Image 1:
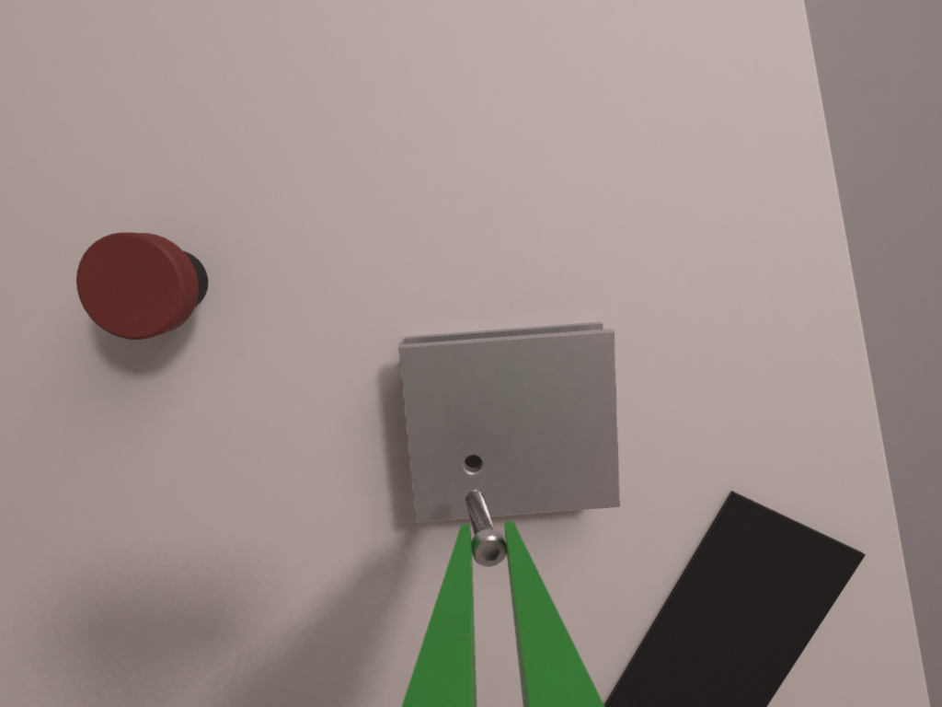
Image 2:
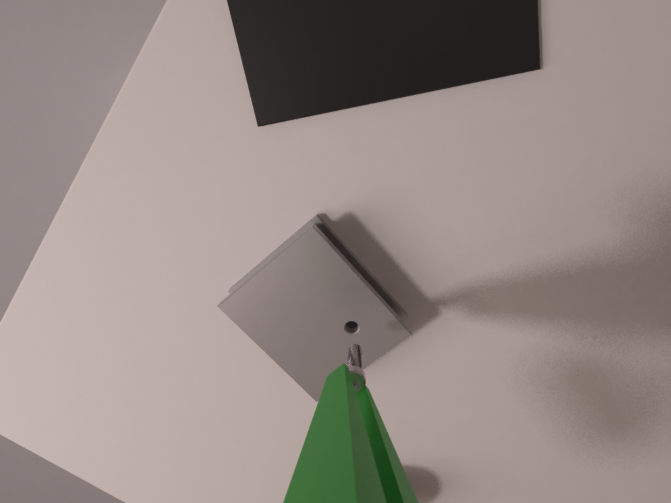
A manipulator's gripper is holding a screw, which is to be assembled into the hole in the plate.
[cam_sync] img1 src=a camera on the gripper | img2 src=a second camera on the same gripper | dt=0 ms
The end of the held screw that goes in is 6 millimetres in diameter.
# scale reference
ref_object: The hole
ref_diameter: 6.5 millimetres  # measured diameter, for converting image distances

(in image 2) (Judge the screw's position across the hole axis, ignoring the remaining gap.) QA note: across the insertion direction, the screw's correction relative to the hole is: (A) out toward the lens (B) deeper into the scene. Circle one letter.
B
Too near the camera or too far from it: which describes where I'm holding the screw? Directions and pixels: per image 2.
Too near the camera.
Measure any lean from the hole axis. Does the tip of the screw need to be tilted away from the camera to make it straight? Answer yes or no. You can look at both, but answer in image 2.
no
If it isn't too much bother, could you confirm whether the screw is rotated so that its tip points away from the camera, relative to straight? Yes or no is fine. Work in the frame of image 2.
Yes
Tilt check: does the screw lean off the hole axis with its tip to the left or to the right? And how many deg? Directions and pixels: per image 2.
1° right
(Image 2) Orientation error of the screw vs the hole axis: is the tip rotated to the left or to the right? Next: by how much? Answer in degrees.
1° right
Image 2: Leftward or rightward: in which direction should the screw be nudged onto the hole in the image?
Leftward
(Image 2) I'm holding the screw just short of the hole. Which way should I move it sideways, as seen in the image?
Left.
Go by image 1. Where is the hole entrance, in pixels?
[473, 464]
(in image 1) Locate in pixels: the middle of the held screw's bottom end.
[474, 498]
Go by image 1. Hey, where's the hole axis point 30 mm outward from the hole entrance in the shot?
[474, 501]
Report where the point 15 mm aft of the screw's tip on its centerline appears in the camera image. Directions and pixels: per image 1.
[482, 524]
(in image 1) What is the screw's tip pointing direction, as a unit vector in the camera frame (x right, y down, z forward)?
[-0.14, -0.25, 0.96]
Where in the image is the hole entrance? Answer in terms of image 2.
[351, 327]
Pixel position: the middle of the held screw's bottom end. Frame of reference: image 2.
[355, 349]
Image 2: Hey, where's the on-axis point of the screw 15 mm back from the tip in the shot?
[354, 365]
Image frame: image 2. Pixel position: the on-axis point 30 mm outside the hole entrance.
[350, 363]
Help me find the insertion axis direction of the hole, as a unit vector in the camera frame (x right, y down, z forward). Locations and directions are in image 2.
[0.05, -0.32, 0.94]
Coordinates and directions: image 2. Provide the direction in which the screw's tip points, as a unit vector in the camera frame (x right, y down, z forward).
[0.07, -0.18, 0.98]
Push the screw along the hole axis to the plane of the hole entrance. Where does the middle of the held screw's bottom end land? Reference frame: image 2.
[355, 324]
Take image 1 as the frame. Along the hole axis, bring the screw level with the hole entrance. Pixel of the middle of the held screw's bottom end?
[473, 471]
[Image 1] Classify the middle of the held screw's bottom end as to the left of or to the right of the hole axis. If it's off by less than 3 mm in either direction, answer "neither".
neither
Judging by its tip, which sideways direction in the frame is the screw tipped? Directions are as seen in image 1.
Left
